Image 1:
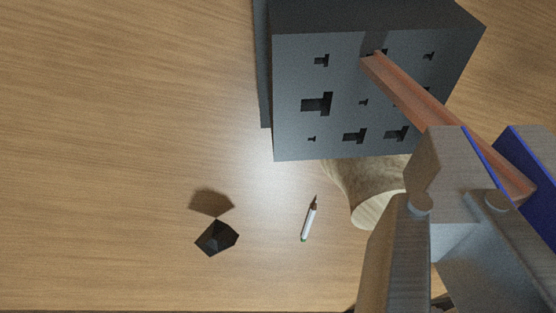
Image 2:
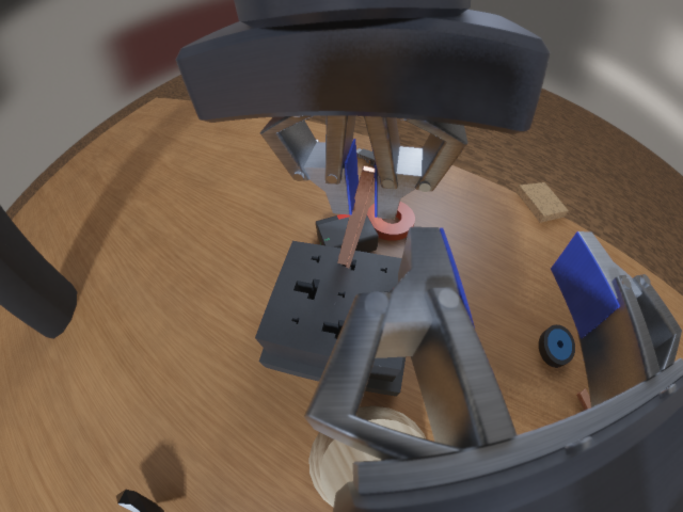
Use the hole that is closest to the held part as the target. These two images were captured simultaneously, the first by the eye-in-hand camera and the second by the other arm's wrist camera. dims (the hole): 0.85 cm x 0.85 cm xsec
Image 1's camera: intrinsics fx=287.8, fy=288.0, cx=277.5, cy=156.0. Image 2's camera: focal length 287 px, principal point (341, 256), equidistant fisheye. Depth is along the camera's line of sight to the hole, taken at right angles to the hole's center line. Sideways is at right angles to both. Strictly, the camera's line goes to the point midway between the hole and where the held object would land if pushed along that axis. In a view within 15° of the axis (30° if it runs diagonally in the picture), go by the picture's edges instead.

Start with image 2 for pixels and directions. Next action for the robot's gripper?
Swing the held part's back end 11 degrees left, pivoting on its leading end. Turn it 5 degrees clockwise, as seen from its back end. Move the held part 3 mm right and 1 mm toward the camera. Then slide it straight in.
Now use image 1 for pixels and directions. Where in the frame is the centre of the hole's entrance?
(375, 58)
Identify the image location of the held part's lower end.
(367, 60)
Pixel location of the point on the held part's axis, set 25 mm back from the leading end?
(401, 92)
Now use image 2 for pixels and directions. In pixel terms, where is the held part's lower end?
(343, 262)
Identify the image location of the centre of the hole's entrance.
(349, 264)
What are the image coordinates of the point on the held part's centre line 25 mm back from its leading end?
(351, 237)
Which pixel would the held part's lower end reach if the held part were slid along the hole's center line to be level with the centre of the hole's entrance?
(343, 263)
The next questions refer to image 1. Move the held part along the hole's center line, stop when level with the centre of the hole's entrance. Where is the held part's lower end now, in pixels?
(366, 58)
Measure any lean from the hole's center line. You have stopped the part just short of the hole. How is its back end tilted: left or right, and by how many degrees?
Right, 10°
